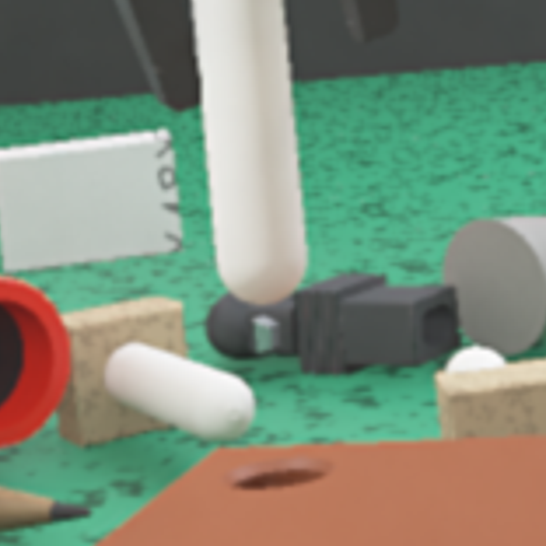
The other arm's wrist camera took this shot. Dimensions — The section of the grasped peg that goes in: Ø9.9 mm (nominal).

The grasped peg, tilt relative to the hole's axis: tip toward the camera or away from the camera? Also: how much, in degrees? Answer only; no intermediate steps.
Toward, 6 degrees
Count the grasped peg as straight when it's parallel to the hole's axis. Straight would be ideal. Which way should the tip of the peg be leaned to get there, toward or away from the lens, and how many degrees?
Away from the lens, 6°
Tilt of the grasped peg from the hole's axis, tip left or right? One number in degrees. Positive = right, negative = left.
-1
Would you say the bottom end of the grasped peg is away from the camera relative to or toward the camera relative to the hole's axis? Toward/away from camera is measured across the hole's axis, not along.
Toward
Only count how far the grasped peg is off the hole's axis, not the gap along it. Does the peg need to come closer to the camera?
No.
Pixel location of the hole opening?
(278, 473)
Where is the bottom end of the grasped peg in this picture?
(266, 303)
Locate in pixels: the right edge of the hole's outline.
(326, 467)
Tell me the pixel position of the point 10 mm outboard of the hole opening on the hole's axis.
(268, 385)
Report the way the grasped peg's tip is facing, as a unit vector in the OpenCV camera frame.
[0.10, 0.99, -0.08]
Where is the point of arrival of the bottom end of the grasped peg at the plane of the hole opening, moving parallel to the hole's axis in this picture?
(285, 479)
